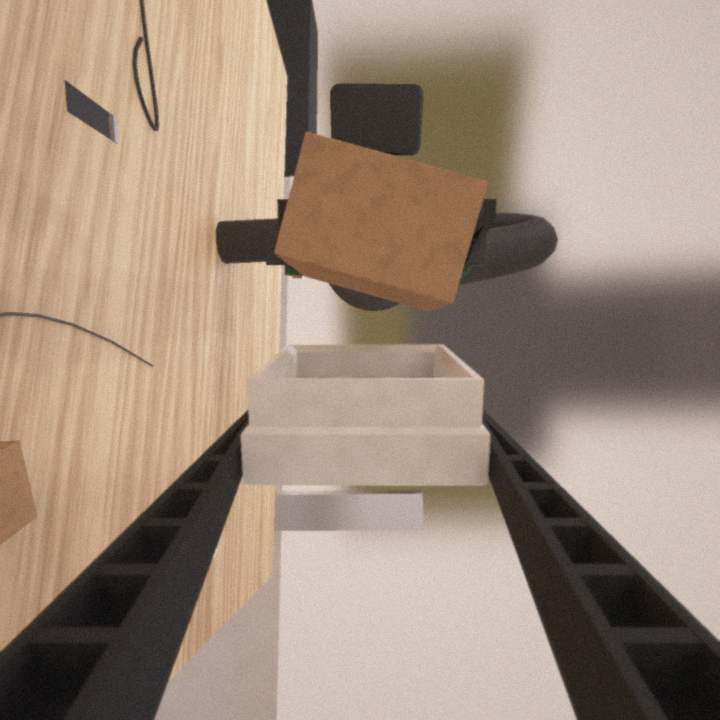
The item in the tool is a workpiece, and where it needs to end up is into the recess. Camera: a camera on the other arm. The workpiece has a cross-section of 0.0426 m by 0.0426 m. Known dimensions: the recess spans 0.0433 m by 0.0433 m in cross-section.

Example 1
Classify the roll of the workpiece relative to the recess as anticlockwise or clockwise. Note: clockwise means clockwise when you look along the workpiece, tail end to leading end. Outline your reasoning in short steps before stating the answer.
Across its leading end, its midline runs from (291, 267) to (439, 308)
Matched to the recess, that would run from (290, 266) to (439, 308)
So it's rolled about 2° clockwise
Answer: Clockwise
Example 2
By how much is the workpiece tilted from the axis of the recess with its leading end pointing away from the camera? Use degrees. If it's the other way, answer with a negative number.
-6
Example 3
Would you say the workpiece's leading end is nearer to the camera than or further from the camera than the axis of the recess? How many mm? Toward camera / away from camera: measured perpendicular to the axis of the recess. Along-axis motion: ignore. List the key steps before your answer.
Leading end at (365, 287), recess at (365, 358)
Gap along the axis ≈ 18.6 mm
Pushed straight in, it lands at (365, 353)
Its miss has a component of 4.6 px further from the camera
Scale that way ≈ 0.63 px/mm
Offset = 4.6 / 0.63 = 7.3 mm
Answer: Further, 7.3 mm
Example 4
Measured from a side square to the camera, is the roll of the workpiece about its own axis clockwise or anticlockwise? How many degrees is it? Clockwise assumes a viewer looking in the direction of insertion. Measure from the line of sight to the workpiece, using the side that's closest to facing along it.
Clockwise, 3°
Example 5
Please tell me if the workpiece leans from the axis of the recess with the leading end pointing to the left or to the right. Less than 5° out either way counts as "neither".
Left
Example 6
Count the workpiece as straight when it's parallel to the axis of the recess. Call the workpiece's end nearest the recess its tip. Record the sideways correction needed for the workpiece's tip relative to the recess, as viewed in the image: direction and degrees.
Right, 16°
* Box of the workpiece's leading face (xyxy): [273, 253, 452, 311]
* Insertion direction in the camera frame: [0.00, 0.98, 0.18]
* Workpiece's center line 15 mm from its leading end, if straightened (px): (365, 231)
